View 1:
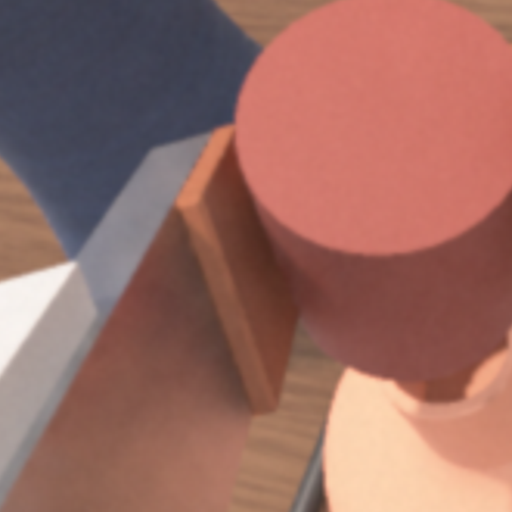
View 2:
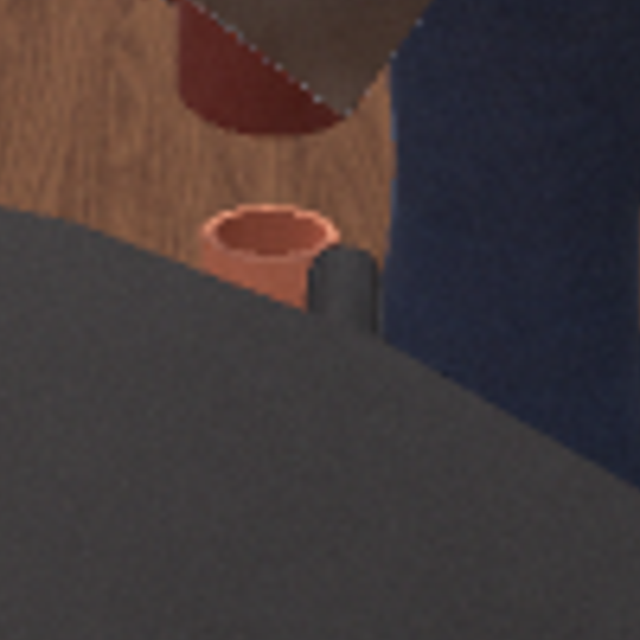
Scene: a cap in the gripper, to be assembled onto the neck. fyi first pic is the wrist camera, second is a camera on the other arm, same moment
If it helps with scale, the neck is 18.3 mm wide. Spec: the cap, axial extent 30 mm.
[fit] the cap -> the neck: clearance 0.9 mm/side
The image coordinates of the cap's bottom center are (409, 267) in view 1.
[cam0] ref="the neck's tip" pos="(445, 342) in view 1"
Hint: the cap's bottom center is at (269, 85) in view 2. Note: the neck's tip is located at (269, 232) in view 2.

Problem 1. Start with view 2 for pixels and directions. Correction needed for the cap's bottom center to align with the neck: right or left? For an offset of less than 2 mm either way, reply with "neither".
neither

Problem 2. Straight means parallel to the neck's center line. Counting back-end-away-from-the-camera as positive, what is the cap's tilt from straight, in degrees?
-14 degrees

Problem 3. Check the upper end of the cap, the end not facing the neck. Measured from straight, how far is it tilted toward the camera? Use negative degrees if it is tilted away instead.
14°

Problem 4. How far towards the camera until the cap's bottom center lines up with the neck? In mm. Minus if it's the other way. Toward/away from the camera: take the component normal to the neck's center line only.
-3

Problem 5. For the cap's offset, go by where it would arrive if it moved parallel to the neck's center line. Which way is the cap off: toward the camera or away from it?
Toward the camera, 3 mm.

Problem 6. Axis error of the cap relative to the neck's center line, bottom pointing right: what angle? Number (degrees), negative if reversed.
-2
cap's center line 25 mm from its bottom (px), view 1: (389, 145)
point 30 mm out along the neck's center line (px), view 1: (359, 218)
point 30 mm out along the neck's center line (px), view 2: (274, 17)
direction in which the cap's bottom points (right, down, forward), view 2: [-0.09, 0.81, 0.59]
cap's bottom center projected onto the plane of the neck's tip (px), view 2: (265, 240)
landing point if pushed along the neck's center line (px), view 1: (466, 352)

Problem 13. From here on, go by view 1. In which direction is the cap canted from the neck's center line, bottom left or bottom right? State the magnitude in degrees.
left, 13°

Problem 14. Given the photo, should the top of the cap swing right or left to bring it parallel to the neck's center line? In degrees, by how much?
left, 13°
